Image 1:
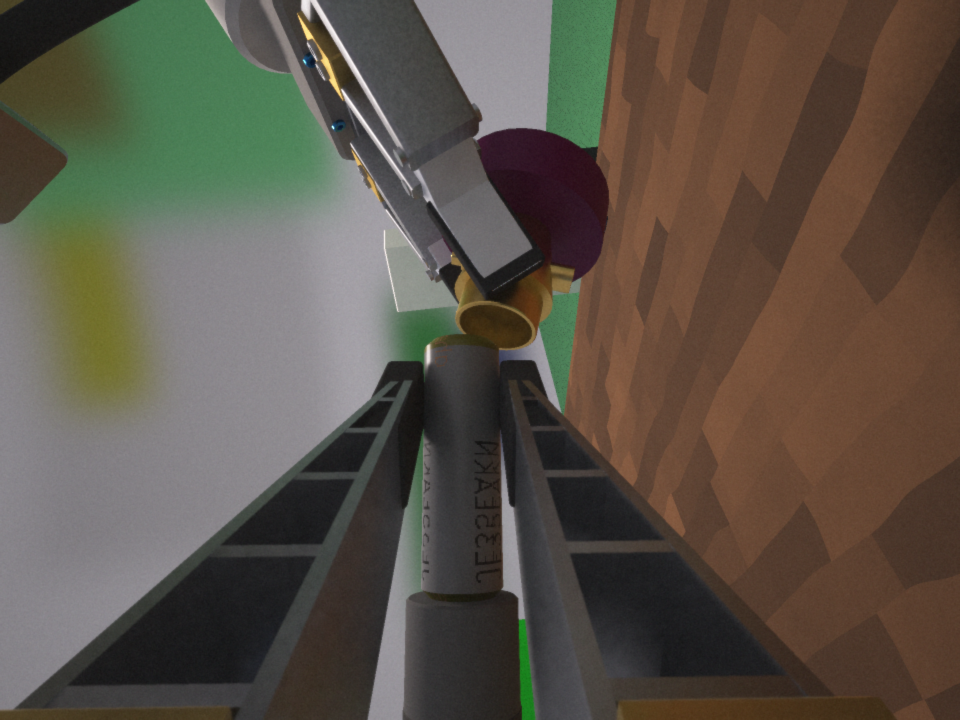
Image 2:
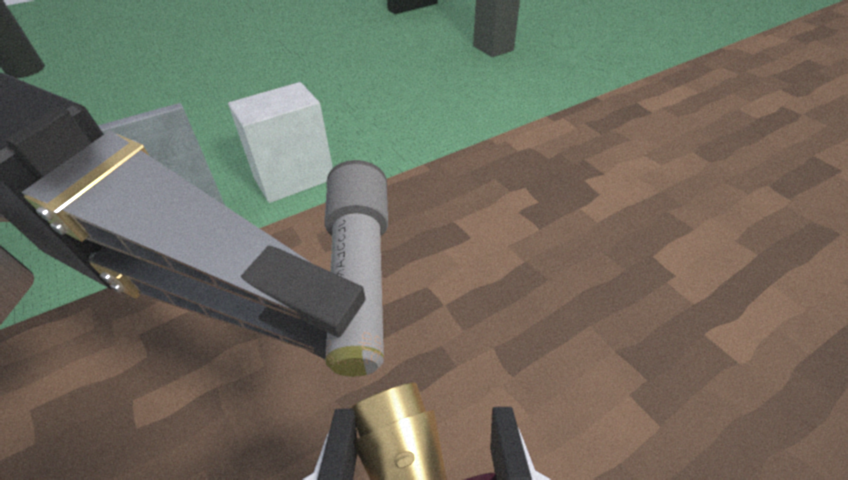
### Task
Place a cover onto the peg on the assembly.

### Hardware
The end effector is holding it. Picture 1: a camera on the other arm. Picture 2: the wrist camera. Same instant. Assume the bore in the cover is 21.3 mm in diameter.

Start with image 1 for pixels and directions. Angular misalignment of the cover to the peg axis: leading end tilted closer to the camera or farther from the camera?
Closer
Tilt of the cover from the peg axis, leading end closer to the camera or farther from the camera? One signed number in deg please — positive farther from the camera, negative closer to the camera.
-16
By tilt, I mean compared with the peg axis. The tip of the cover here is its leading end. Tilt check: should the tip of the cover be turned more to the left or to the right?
right
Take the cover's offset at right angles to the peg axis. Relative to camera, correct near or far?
Near
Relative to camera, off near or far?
Far
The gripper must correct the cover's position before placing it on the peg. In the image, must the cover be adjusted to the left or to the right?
To the left
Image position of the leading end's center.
(495, 327)
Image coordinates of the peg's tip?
(461, 342)
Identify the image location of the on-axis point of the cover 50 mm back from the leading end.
(527, 204)
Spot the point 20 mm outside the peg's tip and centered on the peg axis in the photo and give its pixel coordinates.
(461, 272)
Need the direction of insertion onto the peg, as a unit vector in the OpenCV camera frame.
[0.01, 0.97, -0.24]
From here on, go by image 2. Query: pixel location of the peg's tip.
(354, 367)
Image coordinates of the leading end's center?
(384, 395)
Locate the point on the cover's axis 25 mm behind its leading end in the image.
(408, 470)
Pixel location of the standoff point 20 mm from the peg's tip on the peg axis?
(354, 428)
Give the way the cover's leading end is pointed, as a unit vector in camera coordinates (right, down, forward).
[-0.35, -0.86, 0.37]
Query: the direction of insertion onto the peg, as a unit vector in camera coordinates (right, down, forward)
[-0.08, -0.79, 0.61]
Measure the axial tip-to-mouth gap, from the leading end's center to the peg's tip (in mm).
6.9 mm
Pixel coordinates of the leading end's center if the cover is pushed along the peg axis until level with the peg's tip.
(383, 376)
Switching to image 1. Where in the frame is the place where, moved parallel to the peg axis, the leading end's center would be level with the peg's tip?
(495, 350)
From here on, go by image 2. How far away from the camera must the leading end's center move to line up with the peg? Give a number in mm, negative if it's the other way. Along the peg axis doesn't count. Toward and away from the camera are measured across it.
-8.5
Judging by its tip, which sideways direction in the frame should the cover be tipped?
Right
